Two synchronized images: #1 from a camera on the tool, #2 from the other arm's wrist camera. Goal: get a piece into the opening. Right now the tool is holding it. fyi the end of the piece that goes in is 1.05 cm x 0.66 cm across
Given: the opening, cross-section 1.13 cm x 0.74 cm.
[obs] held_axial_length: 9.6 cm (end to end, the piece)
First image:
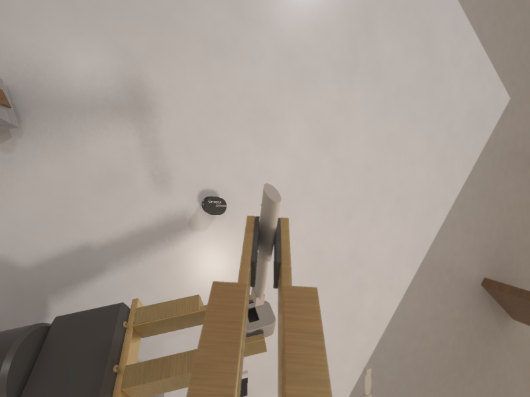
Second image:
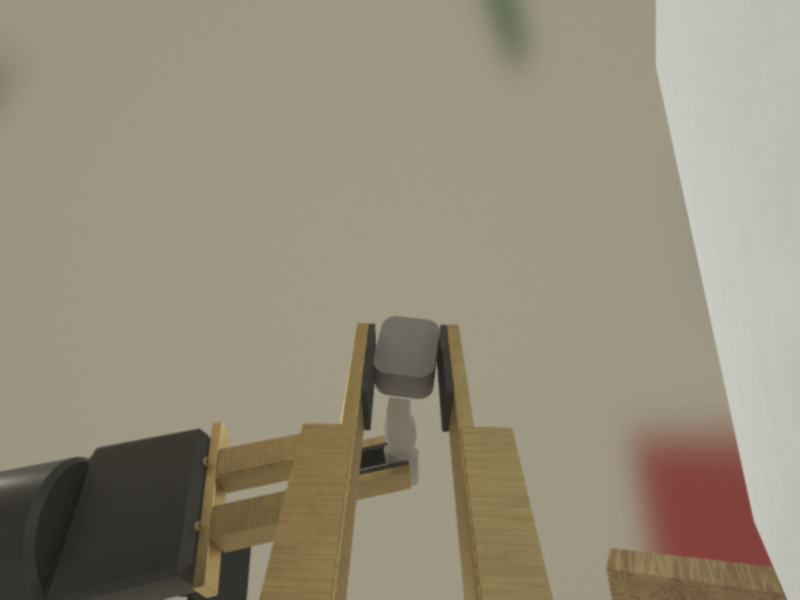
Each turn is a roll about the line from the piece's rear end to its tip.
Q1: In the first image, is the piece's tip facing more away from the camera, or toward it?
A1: Away
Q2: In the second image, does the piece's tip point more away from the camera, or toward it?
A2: Toward
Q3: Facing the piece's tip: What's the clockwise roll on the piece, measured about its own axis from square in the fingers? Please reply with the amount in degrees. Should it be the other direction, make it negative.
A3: 21
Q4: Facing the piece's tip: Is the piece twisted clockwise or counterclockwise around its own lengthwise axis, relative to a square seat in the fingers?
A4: Clockwise
